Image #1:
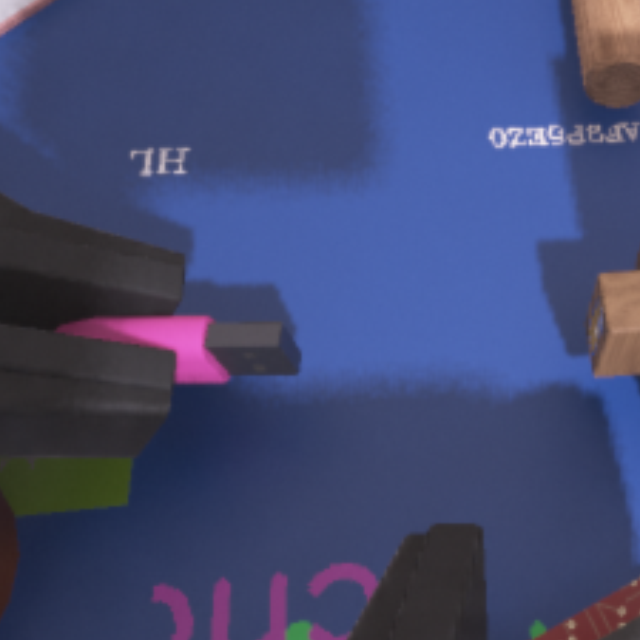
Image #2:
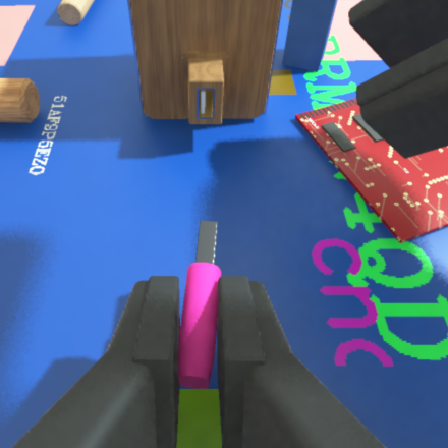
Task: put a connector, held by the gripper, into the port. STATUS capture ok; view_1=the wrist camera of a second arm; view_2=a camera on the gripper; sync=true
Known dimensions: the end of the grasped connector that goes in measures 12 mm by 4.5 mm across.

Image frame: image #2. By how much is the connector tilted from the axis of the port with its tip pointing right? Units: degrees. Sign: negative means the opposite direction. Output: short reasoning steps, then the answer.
Tip at (208, 232)
30 mm back along its center line: (196, 352)
If it were straight, that would be at (211, 350)
The difference has a component of 14.8 px left
At about 4.63 px/mm, that's 14.8 / 4.63 = 3.2 mm
Its tail end leans asin(3.2 / 30) = 6° that way, so its tip points right
=> 6

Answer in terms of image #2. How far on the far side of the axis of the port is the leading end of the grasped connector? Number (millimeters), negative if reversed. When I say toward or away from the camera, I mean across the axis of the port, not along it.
0.0

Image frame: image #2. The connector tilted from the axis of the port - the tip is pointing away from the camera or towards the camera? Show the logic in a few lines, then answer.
If it were straight, the connector would be seen about 56° from end-on
It's seen about 61° from end-on
Its tail end leans 61 - 56 = 5° away from the camera, so its tip points towards the camera
=> towards

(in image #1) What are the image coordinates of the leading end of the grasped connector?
(291, 349)

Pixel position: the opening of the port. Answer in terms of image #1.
(595, 327)

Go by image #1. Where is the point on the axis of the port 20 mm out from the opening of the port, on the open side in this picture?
(483, 335)

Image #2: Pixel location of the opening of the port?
(205, 104)

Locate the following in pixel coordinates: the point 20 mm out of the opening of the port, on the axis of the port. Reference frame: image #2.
(206, 145)

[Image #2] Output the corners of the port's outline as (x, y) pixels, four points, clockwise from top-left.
(198, 89), (213, 89), (212, 117), (198, 117)

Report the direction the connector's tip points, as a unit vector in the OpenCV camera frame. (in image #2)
[0.12, -0.79, 0.60]

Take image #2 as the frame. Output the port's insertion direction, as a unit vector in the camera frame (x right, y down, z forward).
[0.02, -0.74, 0.67]

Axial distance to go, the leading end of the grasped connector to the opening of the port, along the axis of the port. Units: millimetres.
52.2 mm

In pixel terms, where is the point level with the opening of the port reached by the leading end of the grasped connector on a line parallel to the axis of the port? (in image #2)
(205, 104)

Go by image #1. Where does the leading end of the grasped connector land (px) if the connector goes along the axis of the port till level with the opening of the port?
(595, 327)
